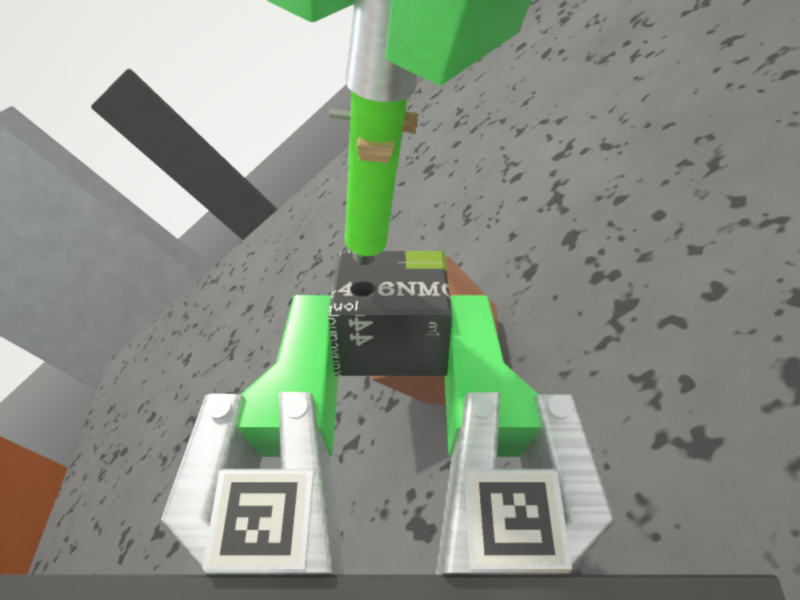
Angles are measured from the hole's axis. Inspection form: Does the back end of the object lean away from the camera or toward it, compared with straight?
The back end leans 14.8° toward the camera.
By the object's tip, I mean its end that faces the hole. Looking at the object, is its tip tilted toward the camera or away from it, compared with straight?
away
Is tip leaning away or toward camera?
away
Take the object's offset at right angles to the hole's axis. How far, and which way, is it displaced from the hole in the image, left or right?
0.6 mm right
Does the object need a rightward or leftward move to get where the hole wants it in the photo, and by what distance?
Leftward, 0.6 mm
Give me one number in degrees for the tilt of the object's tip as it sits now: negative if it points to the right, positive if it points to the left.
+5.5°
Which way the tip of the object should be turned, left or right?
It should be turned to the right.
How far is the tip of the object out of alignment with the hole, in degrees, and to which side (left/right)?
5.5 degrees, left
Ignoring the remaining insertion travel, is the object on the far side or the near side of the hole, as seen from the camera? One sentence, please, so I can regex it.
It is on the far side.
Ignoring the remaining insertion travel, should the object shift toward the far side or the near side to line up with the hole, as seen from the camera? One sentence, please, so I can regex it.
It should shift toward the near side.
